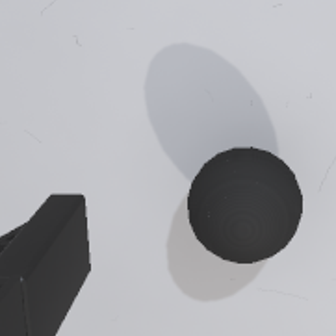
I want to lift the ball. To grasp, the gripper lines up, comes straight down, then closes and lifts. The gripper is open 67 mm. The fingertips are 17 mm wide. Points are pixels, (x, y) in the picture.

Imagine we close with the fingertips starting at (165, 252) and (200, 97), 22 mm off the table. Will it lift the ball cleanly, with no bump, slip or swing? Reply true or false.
false
